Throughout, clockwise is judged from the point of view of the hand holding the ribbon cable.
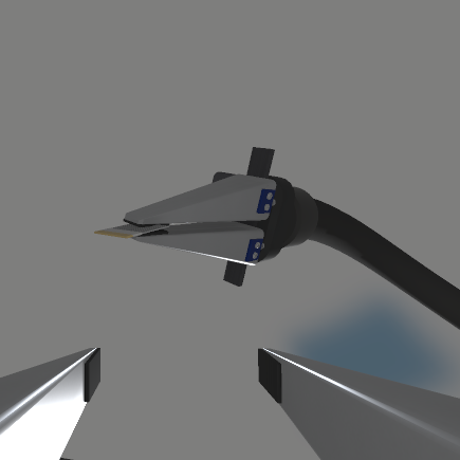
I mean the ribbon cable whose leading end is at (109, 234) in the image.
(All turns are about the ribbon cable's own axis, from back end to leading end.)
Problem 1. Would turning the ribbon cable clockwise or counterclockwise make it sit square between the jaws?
Counterclockwise
